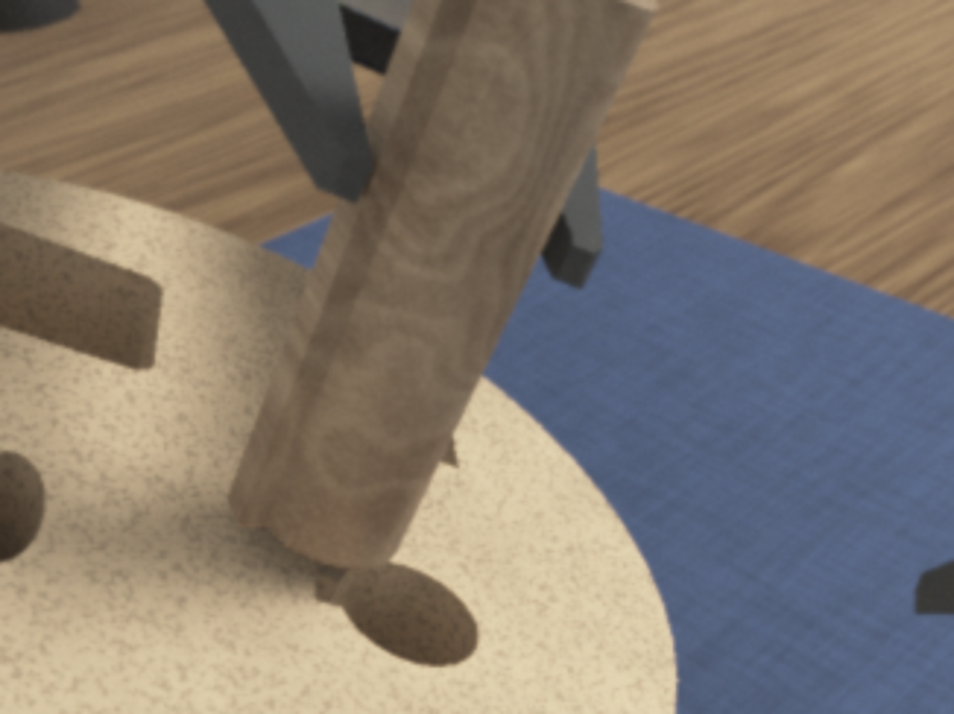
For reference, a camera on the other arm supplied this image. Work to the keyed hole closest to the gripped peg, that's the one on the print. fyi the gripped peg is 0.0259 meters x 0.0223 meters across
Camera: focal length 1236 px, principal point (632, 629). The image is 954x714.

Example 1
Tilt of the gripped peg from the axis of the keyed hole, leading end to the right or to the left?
Right
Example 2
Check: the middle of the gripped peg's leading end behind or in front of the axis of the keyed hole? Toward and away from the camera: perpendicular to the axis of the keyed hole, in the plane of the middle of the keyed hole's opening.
Behind
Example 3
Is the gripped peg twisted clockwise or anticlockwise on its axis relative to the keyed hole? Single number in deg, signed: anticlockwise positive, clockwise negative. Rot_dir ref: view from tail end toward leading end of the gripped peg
18
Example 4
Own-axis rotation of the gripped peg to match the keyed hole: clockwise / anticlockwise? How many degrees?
18 degrees clockwise
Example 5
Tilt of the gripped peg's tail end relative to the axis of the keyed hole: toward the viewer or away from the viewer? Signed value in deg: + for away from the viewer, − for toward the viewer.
1
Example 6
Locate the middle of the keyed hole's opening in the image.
(410, 612)
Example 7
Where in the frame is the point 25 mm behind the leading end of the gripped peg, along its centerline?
(386, 385)
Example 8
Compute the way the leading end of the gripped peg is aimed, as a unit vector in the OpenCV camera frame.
[-0.46, 0.72, 0.51]
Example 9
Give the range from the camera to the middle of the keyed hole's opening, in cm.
18.8 cm
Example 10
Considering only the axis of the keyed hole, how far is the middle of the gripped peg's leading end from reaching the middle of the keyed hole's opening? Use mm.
4.0 mm
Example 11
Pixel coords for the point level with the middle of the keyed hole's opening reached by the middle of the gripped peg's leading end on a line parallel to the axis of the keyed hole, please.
(316, 544)
